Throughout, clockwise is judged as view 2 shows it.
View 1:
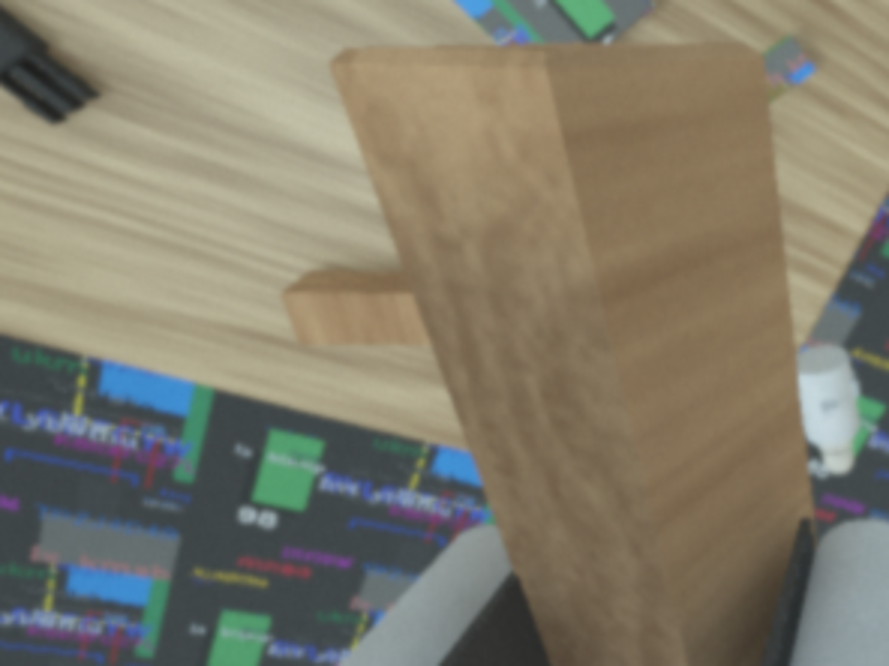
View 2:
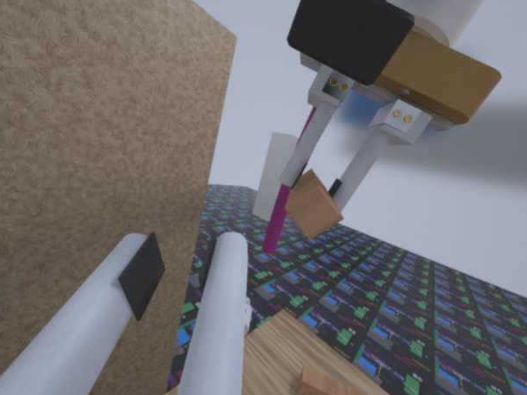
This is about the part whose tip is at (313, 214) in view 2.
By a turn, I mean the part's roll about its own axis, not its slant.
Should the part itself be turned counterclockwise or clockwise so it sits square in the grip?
counterclockwise

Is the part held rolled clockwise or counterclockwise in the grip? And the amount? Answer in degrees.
24° clockwise

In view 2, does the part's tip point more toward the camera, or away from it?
toward
